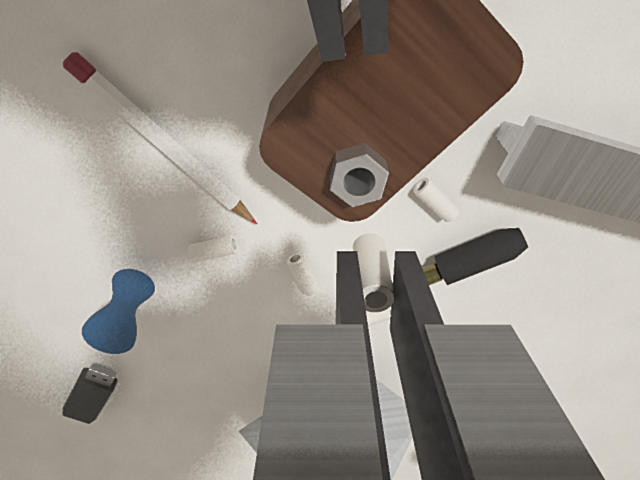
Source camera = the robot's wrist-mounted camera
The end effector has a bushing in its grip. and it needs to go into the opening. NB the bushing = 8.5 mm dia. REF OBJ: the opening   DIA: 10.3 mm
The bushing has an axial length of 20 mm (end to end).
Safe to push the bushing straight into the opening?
Yes. It's lined up and straight, so slide it straight in.

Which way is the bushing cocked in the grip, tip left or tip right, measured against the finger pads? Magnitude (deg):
0°

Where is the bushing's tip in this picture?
[368, 246]

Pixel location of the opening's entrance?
[359, 182]

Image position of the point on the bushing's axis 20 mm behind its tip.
[375, 299]

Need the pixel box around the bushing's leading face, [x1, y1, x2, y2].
[352, 233, 385, 259]

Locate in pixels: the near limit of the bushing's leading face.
[367, 233]

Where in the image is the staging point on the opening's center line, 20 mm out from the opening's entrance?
[363, 216]

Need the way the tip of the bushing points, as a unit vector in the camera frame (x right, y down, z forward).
[0.00, -0.57, 0.82]

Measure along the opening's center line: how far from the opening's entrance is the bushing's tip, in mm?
34.4 mm

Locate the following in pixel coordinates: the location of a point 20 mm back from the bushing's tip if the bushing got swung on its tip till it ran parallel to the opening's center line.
[376, 299]

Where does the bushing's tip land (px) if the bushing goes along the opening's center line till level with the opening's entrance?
[360, 182]
